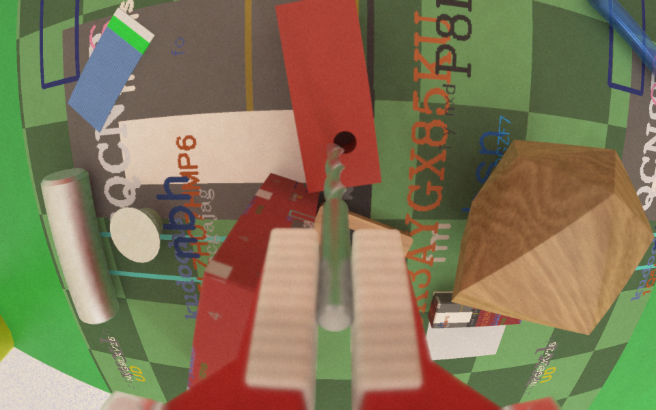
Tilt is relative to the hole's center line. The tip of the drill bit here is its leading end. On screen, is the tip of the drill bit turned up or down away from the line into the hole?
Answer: up
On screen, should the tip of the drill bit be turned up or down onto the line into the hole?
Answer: down
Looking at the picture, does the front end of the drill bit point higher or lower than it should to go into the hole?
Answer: higher
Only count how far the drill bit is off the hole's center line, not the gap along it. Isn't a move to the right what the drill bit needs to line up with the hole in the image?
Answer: Yes
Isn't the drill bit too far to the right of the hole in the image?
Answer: No
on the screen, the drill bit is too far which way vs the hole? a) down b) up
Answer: a
